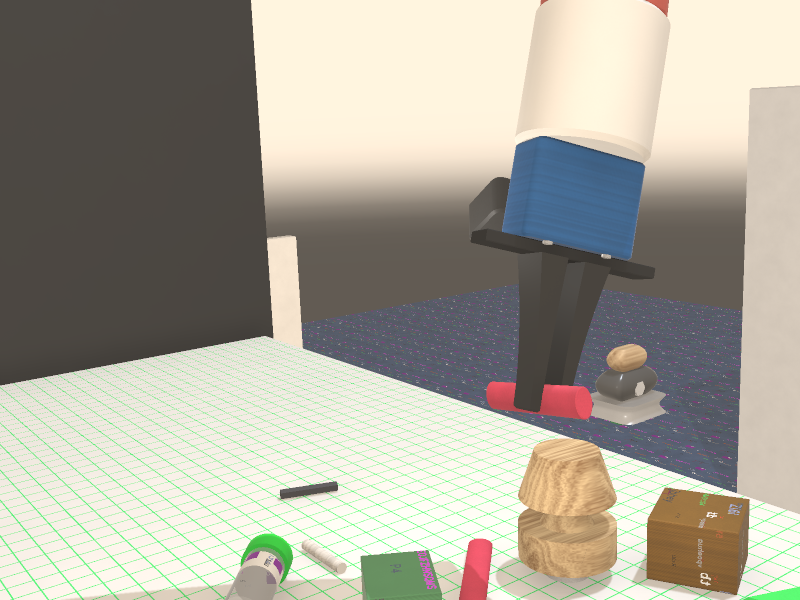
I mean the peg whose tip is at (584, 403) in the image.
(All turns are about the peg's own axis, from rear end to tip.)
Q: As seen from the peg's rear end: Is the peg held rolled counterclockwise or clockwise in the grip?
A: Clockwise
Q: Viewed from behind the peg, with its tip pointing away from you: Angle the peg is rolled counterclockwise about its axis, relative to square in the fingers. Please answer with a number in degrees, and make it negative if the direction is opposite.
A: -16.5
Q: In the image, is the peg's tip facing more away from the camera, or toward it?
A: Toward
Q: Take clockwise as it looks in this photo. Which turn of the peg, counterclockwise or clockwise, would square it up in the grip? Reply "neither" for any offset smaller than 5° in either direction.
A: Clockwise
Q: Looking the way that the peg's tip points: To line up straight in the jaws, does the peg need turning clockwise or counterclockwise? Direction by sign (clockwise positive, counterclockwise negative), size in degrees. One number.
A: -16.5
